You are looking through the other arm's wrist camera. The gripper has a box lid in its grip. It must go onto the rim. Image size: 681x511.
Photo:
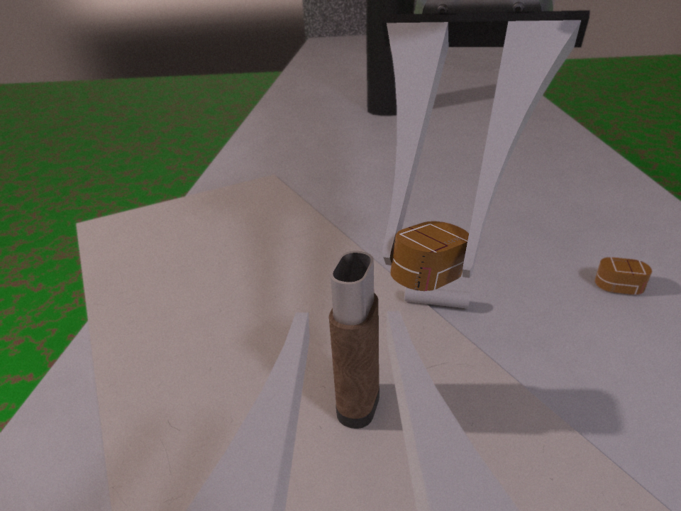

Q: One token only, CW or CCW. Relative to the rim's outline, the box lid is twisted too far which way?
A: CW
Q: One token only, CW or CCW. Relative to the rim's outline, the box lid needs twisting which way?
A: CCW
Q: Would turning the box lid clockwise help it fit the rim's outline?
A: No.
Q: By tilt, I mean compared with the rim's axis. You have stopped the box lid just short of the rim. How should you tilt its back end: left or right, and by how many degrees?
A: Left, 7°
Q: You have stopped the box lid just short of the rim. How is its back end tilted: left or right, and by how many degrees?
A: Right, 7°
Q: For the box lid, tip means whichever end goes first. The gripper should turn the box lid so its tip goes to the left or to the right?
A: So the tip goes to the right.
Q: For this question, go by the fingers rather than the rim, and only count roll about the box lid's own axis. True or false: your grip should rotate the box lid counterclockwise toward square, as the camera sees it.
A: True
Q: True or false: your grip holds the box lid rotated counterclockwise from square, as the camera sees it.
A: False
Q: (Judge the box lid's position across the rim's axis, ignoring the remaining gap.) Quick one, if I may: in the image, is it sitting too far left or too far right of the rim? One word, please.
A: right
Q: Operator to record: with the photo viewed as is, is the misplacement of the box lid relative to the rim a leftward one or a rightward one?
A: Rightward
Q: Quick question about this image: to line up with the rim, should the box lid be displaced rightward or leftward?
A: It should be displaced leftward.
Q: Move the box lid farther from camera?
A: Yes
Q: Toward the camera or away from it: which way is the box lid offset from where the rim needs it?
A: Toward
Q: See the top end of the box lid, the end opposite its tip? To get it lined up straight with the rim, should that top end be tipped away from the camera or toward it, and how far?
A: Toward the camera, 5 degrees.
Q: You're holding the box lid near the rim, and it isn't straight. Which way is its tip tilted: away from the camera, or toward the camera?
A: toward
